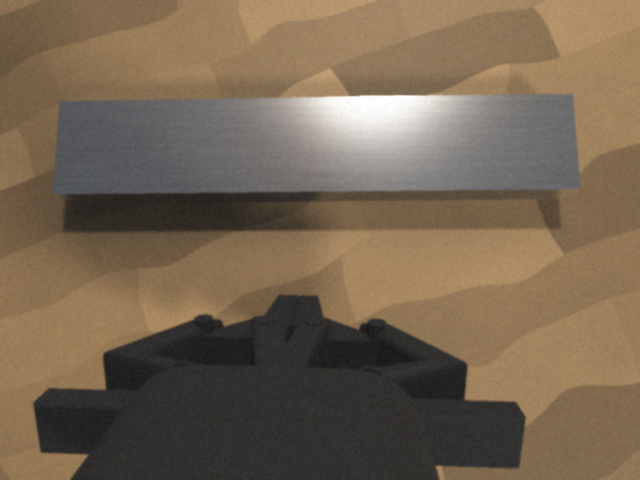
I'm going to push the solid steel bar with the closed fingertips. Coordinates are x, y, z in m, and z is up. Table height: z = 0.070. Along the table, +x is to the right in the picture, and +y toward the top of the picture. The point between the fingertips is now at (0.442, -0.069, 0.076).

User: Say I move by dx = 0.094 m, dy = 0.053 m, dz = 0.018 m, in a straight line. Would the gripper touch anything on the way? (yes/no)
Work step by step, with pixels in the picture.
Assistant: Path of the gripper's tip: (298, 320) to (638, 125)
Height above the table: 0.006 m to 0.024 m
Nothing is in the way.
Answer: no
